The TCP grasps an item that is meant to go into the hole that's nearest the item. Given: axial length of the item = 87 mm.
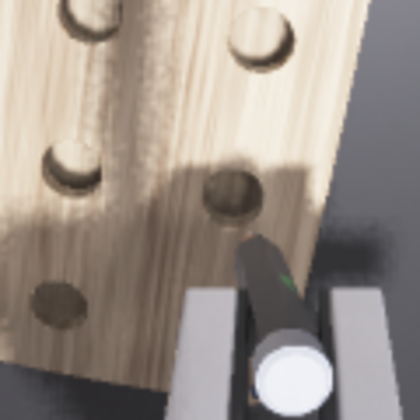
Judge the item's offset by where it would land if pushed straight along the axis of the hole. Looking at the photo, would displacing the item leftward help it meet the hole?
Yes
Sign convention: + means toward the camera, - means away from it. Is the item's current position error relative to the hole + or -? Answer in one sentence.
The error is -.
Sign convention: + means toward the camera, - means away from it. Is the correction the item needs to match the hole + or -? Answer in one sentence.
The correction is +.
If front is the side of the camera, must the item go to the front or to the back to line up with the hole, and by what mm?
To the front, 4.9 mm.
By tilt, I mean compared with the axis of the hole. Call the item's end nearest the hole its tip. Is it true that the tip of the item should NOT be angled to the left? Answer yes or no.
yes
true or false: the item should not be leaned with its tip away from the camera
true
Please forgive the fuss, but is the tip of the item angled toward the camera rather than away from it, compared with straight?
No
